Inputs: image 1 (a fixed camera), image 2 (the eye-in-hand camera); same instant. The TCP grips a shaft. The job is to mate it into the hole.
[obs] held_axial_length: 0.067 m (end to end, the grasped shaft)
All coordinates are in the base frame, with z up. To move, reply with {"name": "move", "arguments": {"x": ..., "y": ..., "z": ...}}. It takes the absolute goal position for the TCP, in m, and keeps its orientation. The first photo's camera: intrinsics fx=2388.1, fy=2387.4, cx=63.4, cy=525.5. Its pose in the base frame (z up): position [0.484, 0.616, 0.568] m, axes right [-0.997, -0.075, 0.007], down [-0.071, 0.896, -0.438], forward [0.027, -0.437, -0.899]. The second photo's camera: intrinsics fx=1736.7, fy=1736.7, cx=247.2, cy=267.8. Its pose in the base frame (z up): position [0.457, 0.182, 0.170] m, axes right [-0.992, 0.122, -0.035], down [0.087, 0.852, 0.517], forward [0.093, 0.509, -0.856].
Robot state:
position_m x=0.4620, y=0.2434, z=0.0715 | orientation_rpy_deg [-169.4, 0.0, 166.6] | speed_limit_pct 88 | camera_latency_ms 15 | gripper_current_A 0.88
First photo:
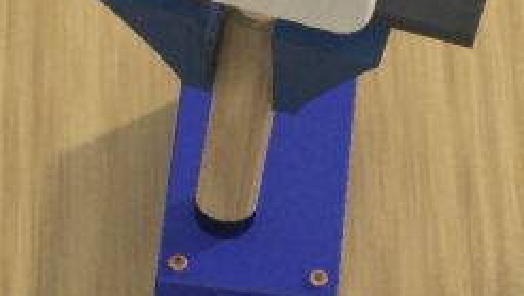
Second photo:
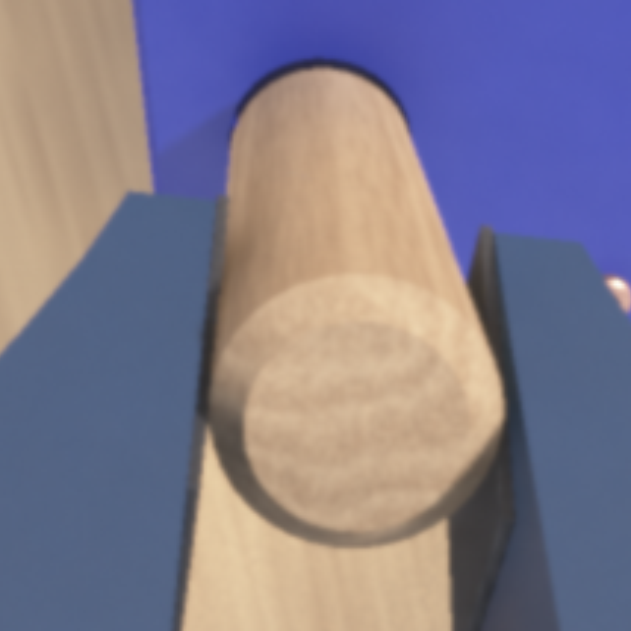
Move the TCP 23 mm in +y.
{"name": "move", "arguments": {"x": 0.4620, "y": 0.2664, "z": 0.0715}}

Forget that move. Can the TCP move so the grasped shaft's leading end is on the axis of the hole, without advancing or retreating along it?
{"name": "move", "arguments": {"x": 0.4620, "y": 0.2435, "z": 0.0715}}
